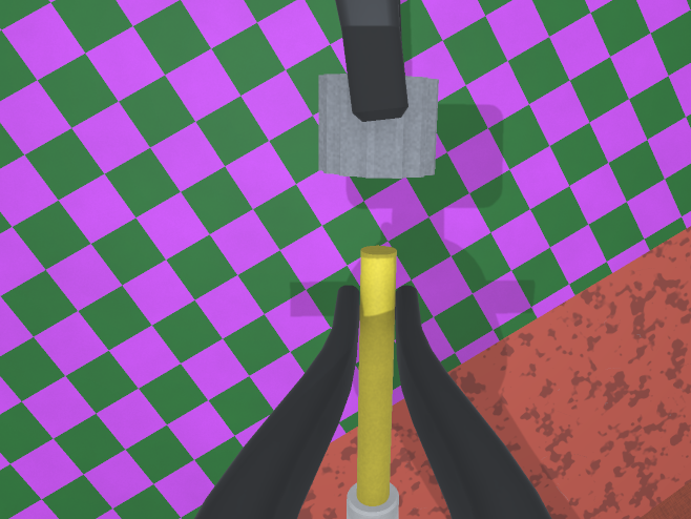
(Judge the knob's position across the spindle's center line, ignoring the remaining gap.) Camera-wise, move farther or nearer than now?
Nearer
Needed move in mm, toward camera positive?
3 mm
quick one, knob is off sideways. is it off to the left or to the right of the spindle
to the left
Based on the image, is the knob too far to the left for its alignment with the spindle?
Yes
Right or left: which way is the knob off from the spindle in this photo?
It's off to the left.
